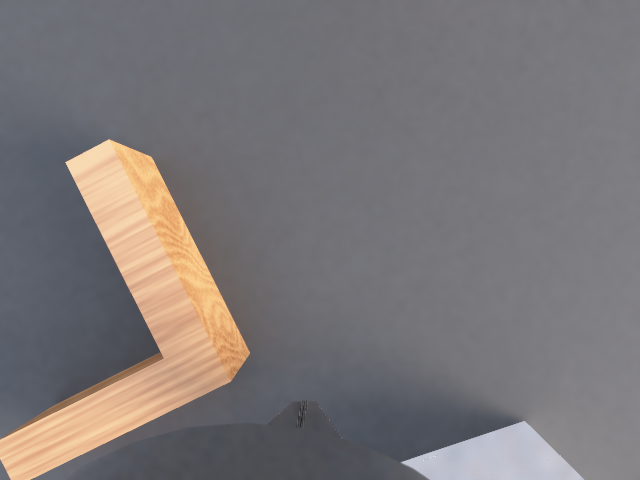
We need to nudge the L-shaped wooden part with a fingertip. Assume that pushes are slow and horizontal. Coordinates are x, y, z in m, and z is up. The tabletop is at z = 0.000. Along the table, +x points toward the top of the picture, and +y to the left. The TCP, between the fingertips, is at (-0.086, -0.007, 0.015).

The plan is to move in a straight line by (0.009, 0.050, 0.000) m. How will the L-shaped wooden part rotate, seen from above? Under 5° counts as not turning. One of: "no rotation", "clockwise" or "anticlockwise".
clockwise

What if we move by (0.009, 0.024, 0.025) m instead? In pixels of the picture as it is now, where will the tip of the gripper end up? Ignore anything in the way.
(207, 414)

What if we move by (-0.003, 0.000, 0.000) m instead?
(304, 414)

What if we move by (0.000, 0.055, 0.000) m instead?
(142, 403)
